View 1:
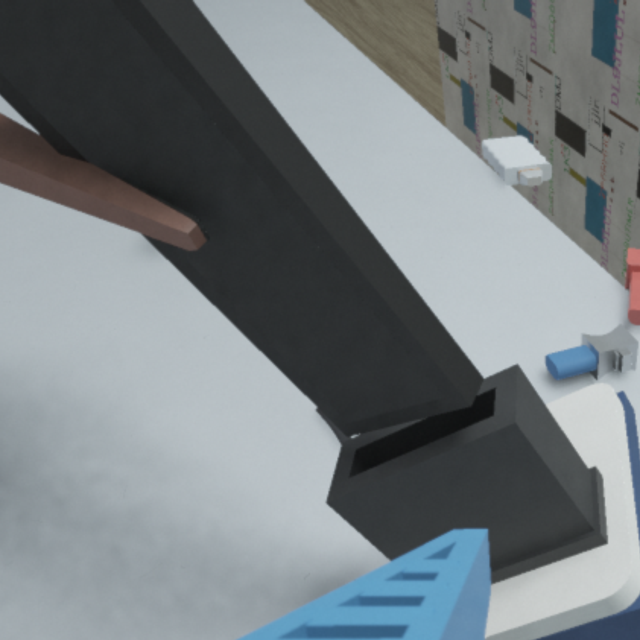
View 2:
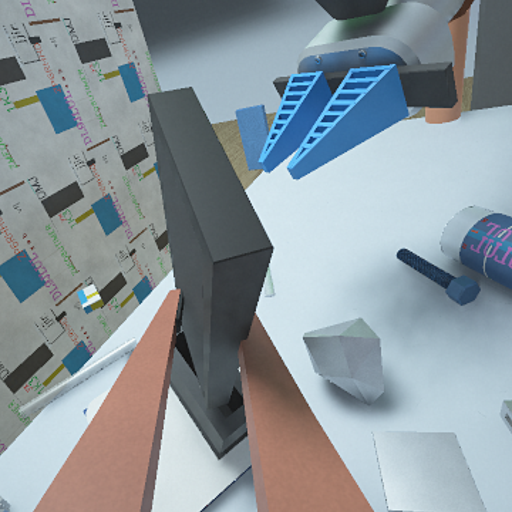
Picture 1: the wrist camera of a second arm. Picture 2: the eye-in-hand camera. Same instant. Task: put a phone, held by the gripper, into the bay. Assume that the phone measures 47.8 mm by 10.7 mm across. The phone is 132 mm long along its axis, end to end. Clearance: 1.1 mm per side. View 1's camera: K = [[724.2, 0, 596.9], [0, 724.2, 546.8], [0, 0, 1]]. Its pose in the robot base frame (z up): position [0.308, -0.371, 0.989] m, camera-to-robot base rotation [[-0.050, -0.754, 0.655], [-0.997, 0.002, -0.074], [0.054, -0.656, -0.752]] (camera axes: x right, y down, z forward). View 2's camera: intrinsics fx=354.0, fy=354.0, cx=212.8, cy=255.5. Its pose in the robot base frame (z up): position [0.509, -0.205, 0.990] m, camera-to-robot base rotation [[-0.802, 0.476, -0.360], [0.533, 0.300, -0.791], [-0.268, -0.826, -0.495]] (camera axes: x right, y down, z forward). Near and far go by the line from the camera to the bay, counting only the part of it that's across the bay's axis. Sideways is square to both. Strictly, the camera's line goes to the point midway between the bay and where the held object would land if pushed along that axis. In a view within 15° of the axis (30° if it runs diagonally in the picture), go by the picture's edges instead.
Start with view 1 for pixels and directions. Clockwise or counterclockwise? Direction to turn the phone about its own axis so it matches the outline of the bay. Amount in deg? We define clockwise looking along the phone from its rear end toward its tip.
counterclockwise, 18°
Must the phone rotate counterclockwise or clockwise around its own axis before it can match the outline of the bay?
counterclockwise
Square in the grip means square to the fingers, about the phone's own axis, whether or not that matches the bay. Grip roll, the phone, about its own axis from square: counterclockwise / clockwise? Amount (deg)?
counterclockwise, 18°
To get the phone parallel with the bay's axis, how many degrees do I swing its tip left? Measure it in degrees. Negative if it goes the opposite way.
1
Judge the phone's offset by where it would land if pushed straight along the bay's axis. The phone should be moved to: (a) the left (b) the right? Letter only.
a
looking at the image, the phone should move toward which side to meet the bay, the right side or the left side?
the left side
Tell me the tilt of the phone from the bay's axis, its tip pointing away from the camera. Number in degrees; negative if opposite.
-2
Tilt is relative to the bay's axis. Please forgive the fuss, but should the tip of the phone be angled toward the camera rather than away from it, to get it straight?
No
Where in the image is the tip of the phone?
[413, 409]
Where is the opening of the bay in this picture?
[421, 433]
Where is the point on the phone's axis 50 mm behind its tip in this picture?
[278, 259]
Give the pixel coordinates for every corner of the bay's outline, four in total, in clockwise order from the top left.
[355, 449], [496, 387], [494, 415], [348, 478]
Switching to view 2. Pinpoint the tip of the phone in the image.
[202, 359]
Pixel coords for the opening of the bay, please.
[206, 369]
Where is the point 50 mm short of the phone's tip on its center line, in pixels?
[202, 321]
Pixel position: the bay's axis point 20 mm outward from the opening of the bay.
[206, 355]
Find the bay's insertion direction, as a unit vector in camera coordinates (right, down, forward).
[-0.02, 0.58, 0.81]
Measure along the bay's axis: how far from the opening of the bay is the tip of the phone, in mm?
8 mm
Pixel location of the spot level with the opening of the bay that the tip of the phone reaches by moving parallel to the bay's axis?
[202, 364]
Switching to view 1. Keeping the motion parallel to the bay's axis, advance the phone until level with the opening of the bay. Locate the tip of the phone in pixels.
[430, 429]
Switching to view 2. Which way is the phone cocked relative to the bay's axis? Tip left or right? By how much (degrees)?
0°
